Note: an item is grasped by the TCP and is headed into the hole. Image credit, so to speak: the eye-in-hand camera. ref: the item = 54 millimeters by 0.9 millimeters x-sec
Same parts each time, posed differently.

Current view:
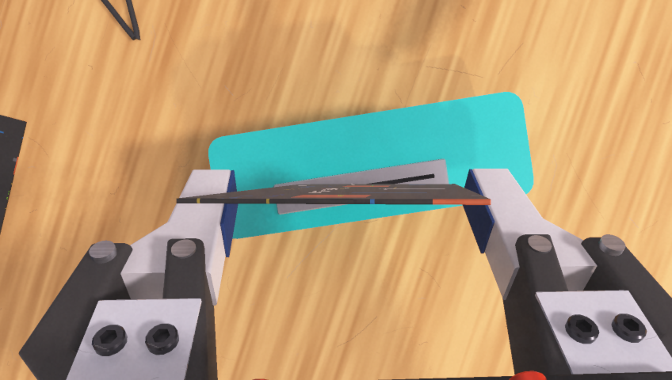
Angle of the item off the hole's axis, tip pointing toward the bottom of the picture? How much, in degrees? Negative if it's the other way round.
-1
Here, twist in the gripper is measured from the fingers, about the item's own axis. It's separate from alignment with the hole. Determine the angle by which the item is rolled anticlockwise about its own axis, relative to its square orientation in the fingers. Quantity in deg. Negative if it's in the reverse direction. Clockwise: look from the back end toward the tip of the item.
0
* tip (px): [374, 185]
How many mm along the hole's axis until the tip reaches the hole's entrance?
Unclear when looking along the axis: probably 6 to 25 mm. A side view would help.

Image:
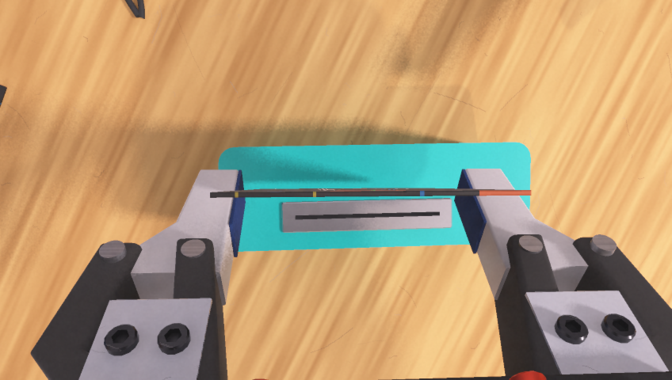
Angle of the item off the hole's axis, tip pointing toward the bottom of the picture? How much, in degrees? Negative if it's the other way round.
5
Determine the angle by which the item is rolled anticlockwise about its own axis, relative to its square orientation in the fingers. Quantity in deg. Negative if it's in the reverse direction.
0
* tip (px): [340, 189]
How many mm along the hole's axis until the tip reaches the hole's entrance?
Unclear when looking along the axis: probably 7 to 26 mm. A side view would help.

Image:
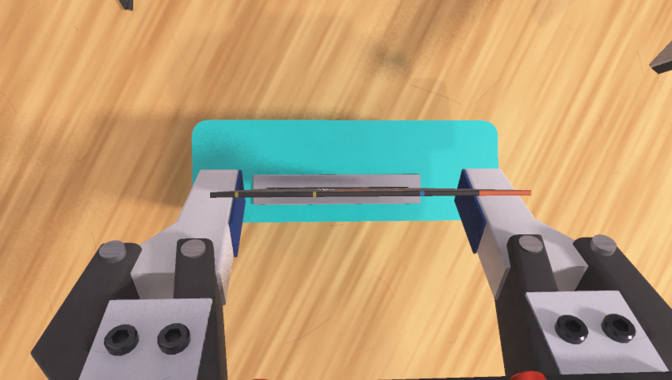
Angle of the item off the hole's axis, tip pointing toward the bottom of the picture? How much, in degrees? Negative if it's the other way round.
0
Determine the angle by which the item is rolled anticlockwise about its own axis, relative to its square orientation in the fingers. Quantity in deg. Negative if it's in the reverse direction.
0
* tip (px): [340, 189]
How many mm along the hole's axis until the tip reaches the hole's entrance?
Unclear when looking along the axis: probably 12 to 31 mm. A side view would help.

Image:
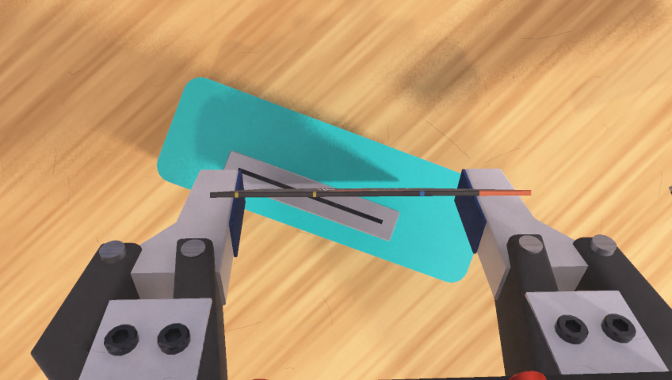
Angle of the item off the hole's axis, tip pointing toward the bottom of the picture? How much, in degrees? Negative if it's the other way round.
0
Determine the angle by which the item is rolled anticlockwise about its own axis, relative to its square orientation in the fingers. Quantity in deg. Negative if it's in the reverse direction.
0
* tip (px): [340, 189]
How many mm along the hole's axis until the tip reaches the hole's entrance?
Unclear when looking along the axis: probably 0 to 18 mm. A side view would help.

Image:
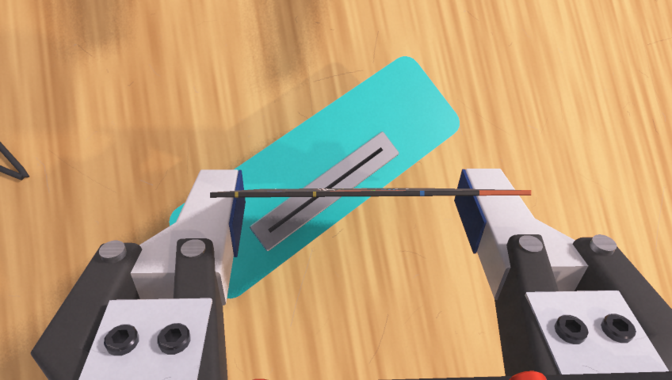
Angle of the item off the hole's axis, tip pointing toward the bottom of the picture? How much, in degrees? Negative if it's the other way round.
-10
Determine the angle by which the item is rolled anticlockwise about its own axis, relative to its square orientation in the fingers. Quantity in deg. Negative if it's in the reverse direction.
0
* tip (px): [340, 189]
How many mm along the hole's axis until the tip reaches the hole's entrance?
Unclear when looking along the axis: probably 12 to 31 mm. A side view would help.

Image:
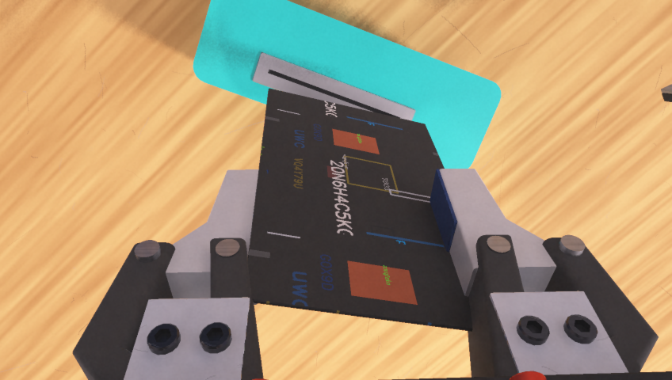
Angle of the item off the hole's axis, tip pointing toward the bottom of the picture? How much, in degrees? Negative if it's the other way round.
-22
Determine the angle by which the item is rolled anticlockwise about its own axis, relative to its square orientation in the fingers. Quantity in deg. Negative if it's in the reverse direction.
-14
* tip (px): [349, 107]
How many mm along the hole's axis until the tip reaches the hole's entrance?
Unclear when looking along the axis: probably 25 to 45 mm. A side view would help.
